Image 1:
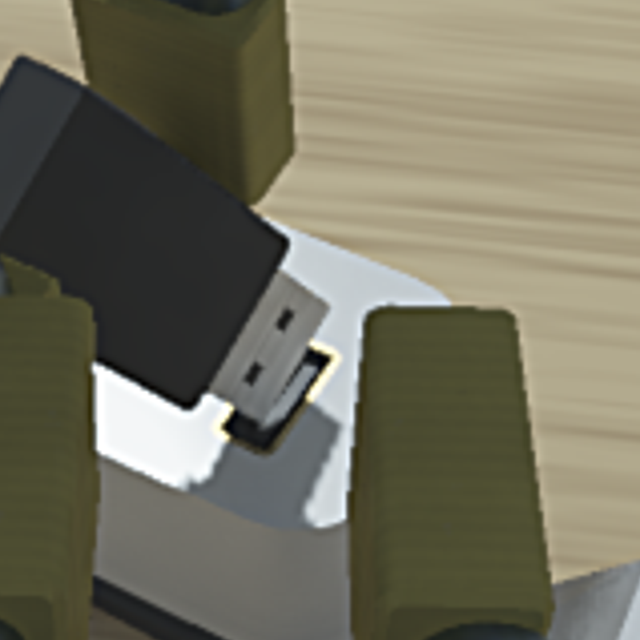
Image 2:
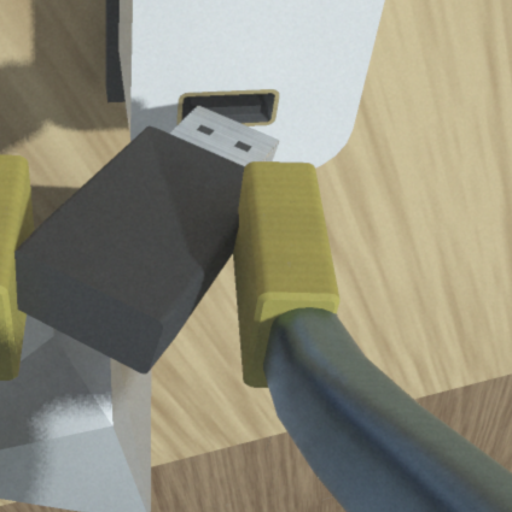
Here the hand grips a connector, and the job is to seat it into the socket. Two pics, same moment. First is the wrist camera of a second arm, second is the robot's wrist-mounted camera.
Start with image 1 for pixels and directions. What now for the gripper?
Tilt the connector's tail end 27° right and 21° away from the camera, pivoting on its tip. Twist it 10° counterclockwise, as seen from its tail end. Then guide it straight in.
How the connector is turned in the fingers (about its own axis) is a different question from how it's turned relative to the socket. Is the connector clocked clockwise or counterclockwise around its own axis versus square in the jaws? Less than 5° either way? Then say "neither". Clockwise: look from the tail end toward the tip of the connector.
Clockwise
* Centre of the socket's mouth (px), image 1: [277, 392]
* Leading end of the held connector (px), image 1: [279, 355]
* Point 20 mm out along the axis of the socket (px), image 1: [277, 238]
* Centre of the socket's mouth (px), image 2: [227, 109]
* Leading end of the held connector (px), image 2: [234, 135]
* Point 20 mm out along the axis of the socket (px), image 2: [254, 212]
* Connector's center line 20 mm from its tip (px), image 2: [176, 202]
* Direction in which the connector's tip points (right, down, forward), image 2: [0.43, -0.44, 0.79]
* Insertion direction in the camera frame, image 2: [-0.08, -0.70, 0.71]
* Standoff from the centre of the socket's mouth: 5.3 mm
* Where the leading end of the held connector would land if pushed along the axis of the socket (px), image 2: [227, 110]
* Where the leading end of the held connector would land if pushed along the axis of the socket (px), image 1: [279, 394]
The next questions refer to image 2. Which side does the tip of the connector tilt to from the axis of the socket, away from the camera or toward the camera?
Away
